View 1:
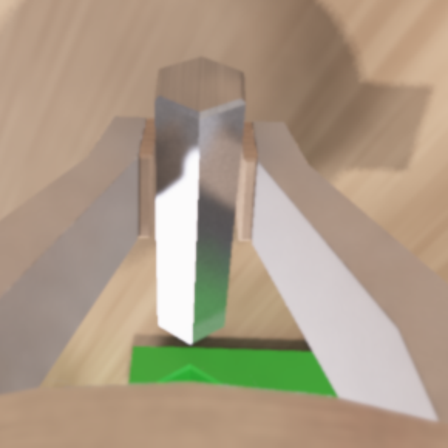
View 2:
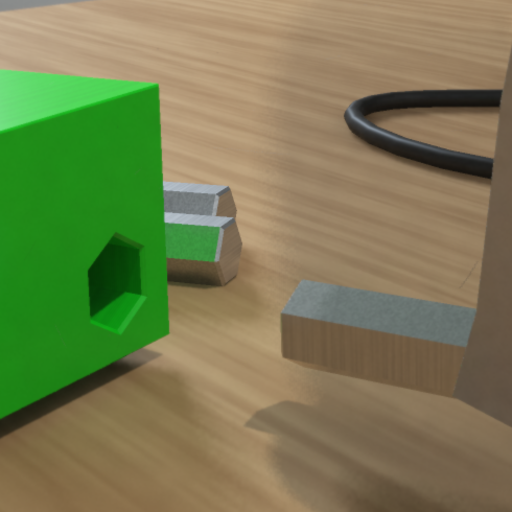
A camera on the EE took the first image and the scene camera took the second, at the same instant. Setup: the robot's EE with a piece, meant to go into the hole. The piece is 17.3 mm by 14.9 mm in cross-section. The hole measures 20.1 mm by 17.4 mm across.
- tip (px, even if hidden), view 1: (192, 310)
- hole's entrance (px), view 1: (188, 402)
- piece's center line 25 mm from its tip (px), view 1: (194, 242)
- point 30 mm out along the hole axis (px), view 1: (191, 343)
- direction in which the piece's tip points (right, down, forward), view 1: [-0.04, 0.79, 0.61]
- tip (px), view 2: (299, 323)
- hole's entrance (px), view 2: (118, 284)
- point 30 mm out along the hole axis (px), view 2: (243, 307)
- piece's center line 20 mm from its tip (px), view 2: (396, 341)
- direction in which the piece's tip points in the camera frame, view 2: [-0.78, -0.11, 0.62]
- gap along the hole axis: 42.6 mm
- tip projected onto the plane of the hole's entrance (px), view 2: (118, 288)
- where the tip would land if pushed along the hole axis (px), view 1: (189, 399)
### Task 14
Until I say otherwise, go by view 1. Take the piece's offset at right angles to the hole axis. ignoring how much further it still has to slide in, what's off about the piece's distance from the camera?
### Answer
it's too far
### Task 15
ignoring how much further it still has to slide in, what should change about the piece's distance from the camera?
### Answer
make it closer
